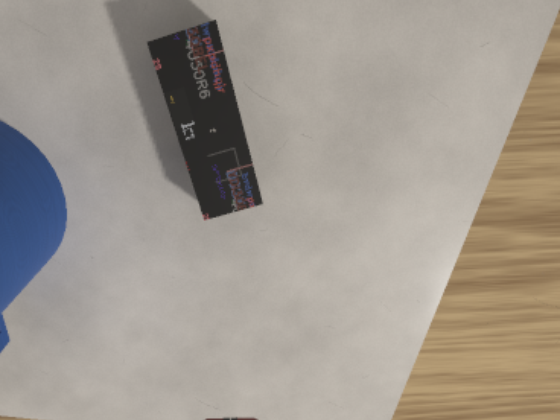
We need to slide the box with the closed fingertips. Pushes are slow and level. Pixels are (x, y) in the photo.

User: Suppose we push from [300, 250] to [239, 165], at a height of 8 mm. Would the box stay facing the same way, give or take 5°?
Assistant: Yes.
